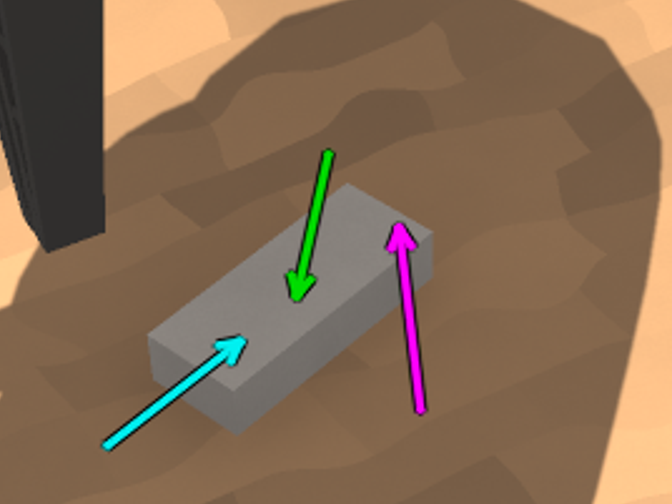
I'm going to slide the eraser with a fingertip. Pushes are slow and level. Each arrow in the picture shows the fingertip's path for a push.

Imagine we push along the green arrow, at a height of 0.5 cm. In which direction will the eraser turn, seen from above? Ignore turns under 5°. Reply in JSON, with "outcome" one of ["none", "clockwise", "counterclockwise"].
{"outcome": "clockwise"}
